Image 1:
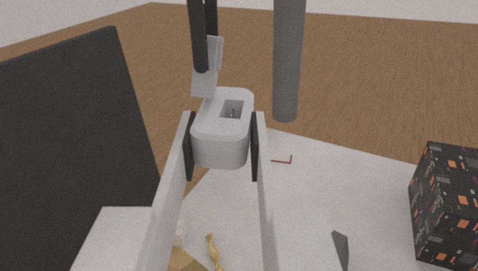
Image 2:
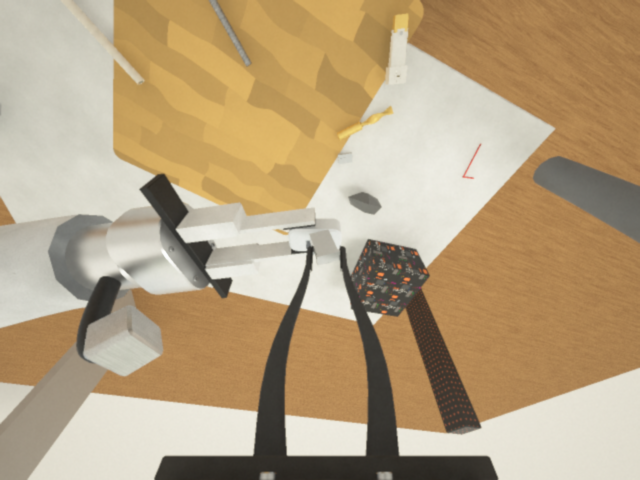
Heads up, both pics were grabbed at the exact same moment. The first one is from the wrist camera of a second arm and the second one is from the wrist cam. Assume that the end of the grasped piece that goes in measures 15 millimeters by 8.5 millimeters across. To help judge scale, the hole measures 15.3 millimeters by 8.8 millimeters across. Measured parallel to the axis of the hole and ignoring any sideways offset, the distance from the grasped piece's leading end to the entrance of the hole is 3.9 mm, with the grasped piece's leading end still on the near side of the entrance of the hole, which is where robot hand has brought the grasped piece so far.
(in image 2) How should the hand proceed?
Swing the grasped piece's rear end 18° left and 4° toward the camera, pivoting on its leading end. Turn it 3° clockwise, as seen from its rear end. Move the grasped piece 2.9 mm left and 13.1 mm away from the camera. Then push it straight in.
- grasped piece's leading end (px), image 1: (203, 94)
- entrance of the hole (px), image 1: (232, 108)
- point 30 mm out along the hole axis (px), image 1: (231, 37)
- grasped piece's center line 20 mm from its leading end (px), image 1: (208, 46)
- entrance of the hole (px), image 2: (314, 244)
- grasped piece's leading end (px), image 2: (319, 235)
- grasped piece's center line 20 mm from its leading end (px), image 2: (326, 254)
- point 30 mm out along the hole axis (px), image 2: (313, 272)
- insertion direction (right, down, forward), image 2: [0.00, -0.67, 0.74]
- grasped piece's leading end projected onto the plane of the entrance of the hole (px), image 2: (319, 232)
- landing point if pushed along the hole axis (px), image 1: (204, 102)
